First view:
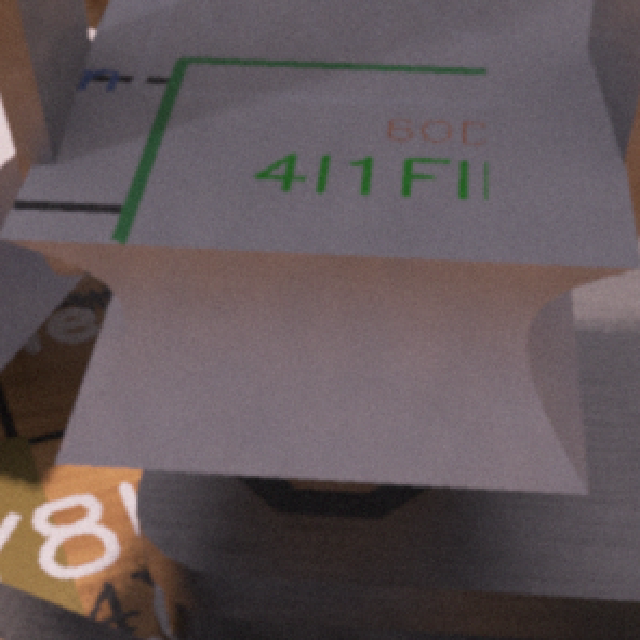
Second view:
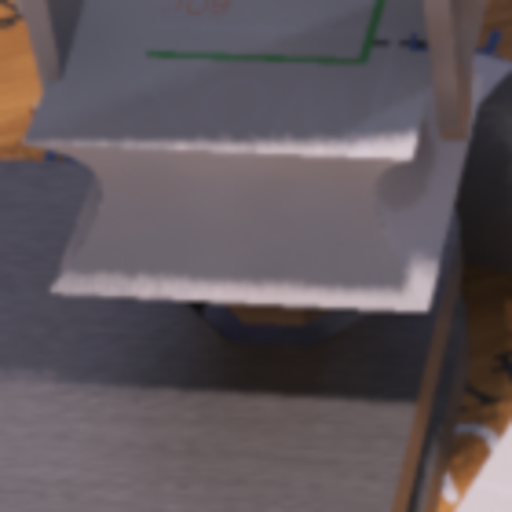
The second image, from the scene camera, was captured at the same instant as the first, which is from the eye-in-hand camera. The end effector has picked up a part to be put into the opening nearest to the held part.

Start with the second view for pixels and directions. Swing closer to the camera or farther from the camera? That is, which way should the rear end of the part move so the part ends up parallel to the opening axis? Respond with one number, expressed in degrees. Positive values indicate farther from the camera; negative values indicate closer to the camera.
0
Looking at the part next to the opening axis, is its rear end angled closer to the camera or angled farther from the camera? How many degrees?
0°
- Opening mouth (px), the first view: (338, 431)
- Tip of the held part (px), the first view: (339, 429)
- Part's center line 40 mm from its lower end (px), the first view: (340, 105)
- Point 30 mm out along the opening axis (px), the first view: (338, 204)
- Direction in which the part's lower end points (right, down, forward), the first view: [0.00, 0.66, 0.75]
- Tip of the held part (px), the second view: (287, 276)
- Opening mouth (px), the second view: (288, 276)
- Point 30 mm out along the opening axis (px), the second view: (264, 101)
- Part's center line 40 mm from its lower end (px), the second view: (255, 39)
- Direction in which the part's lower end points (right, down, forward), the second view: [0.10, 0.81, 0.57]
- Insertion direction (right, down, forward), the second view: [0.10, 0.81, 0.57]
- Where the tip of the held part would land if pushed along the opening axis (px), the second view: (287, 277)
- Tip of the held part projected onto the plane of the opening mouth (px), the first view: (339, 430)
